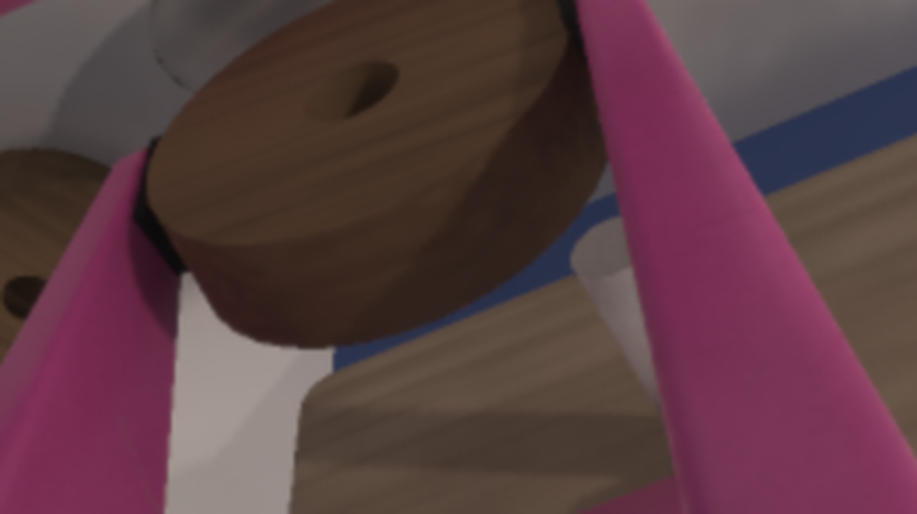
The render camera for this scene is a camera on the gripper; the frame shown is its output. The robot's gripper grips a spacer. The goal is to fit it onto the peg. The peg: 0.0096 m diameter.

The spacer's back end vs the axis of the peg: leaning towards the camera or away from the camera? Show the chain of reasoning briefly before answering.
If it were straight, the spacer would be seen about 61° from end-on
It's seen about 59° from end-on
Its back end leans 61 - 59 = 2° towards the camera, so its leading end points away from the camera
Answer: towards

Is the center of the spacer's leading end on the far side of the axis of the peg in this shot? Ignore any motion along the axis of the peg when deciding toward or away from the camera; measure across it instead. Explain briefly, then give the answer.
Leading end at (402, 191), peg at (611, 246)
Gap along the axis ≈ 21.0 mm
Pushed straight on, it lands at (494, 336)
Its miss has a component of 16.8 px towards the camera
Scale that way ≈ 5.58 px/mm
Offset = 16.8 / 5.58 = 3.0 mm
Answer: no

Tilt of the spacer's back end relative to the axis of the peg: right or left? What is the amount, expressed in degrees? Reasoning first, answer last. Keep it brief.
Leading end at (402, 191)
10 mm back along its center line: (363, 113)
If it were straight, that would be at (354, 116)
The difference has a component of 9.3 px right
At about 10.11 px/mm, that's 9.3 / 10.11 = 0.9 mm
Its back end leans asin(0.9 / 10) = 5° that way, so its leading end points left
Answer: 5° right

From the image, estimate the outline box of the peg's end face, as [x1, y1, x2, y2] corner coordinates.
[570, 216, 652, 277]

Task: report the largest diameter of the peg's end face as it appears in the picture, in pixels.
88

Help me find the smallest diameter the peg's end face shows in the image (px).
52

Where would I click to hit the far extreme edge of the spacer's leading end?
(359, 100)

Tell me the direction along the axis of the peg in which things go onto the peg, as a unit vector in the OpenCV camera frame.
[0.48, 0.79, 0.38]

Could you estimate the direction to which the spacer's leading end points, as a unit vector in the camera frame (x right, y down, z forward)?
[0.39, 0.83, 0.40]

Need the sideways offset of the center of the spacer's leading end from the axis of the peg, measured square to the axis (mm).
16.1
